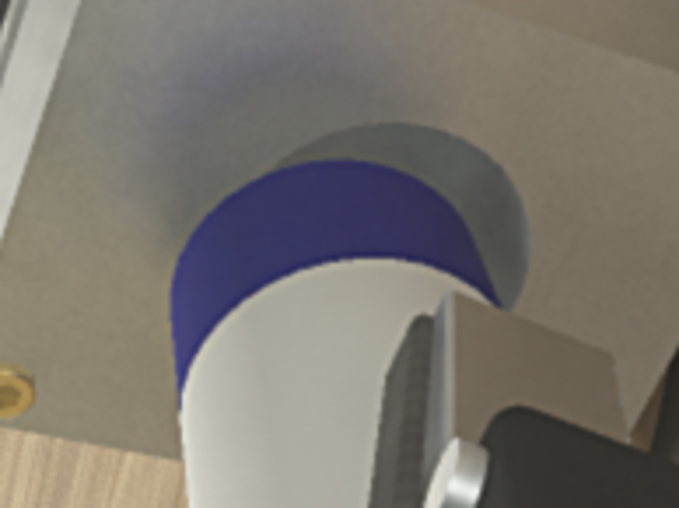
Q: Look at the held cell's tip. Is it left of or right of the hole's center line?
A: left
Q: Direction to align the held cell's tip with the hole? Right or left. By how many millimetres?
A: right, 6.3 mm
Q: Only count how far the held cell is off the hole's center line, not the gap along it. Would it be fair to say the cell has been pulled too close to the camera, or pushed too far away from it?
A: pulled
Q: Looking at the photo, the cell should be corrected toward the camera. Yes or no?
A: No
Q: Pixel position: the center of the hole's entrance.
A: [379, 264]
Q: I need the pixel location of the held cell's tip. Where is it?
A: [328, 296]
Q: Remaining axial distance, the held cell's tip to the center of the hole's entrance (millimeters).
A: 10.6 mm
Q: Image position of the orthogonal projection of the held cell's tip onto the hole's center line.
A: [396, 315]
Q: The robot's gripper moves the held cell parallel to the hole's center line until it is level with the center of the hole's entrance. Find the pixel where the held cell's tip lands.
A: [314, 246]
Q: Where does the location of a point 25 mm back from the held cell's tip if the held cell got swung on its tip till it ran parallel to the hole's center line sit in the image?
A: [369, 439]
